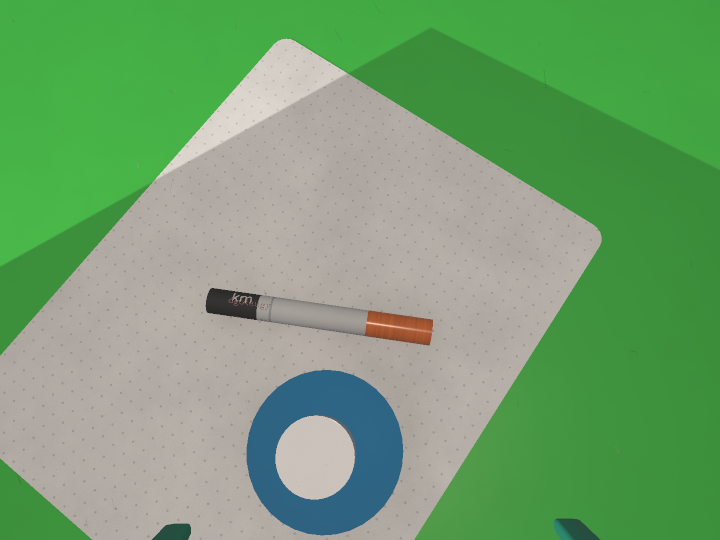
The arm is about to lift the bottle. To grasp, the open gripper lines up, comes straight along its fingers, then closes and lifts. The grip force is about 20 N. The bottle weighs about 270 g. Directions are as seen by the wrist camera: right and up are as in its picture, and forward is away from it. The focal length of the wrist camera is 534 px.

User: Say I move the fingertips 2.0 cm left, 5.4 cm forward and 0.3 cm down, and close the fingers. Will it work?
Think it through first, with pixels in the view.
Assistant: Open fingertips: [182, 466] and [443, 462]
Their height above the table: 13.6 cm
Way in: clear.
The fingers overlap it by 0.4 cm from their tips.
Width at the pads: 2.7 cm
Once gripped, the pads press on it about 10° from head-on.
Weight: about 270 g
Center of mass: [331, 444]
The pads can hold that.
Answer: Yes.

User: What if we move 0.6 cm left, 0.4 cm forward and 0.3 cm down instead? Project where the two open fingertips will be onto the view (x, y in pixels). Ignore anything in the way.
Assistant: [172, 534] and [525, 529]
